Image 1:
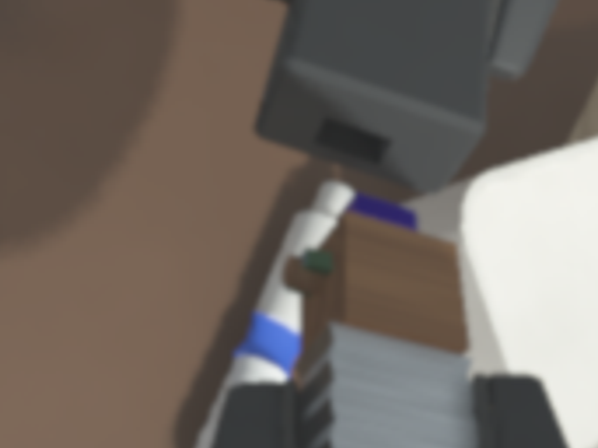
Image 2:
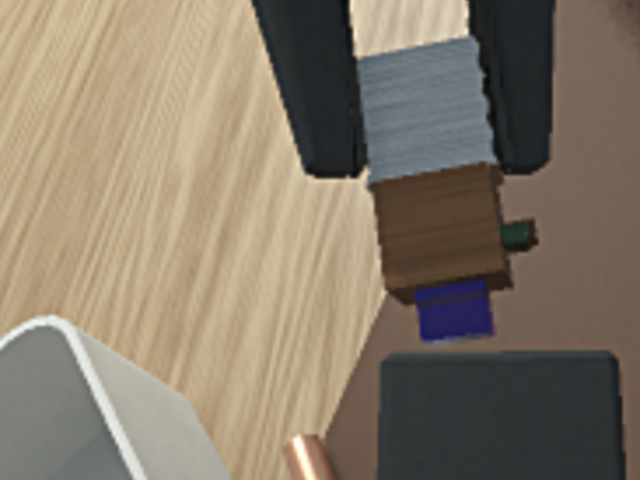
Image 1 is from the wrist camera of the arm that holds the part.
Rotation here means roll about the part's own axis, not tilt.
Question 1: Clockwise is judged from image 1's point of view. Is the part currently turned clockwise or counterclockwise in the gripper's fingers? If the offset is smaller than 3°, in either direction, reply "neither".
Clockwise
